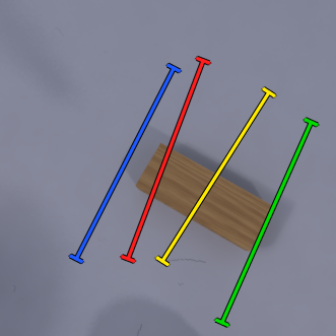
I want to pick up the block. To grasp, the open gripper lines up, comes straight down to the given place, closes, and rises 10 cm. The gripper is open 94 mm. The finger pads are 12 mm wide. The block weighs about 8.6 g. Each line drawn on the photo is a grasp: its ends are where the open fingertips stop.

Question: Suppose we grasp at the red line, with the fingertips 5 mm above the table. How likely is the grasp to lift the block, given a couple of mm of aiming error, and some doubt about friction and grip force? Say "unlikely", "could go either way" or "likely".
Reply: likely
